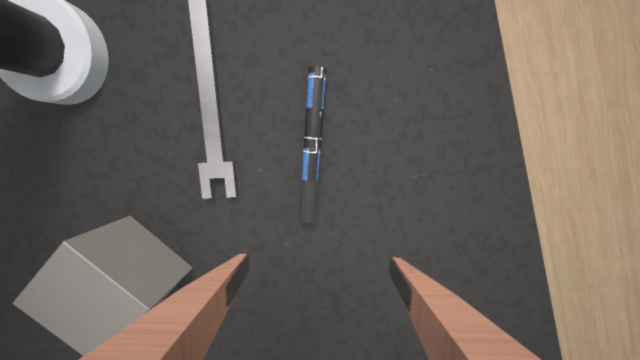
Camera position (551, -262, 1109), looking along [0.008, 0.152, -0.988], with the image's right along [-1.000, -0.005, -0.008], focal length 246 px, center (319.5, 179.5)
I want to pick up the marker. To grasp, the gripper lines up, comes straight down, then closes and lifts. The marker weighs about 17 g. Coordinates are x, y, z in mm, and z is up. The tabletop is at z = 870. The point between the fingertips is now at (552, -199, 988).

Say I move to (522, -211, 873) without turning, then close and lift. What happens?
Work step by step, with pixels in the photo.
Open fingertips: (313, 193) and (389, 195)
Their height above the table: 3 mm
Way in: a finger hits the marker at (310, 192).
Answer: A finger hits the marker on the way in.

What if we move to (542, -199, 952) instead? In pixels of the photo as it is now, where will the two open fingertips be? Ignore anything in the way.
(279, 236) and (389, 238)

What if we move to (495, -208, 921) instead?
(345, 210) and (439, 212)
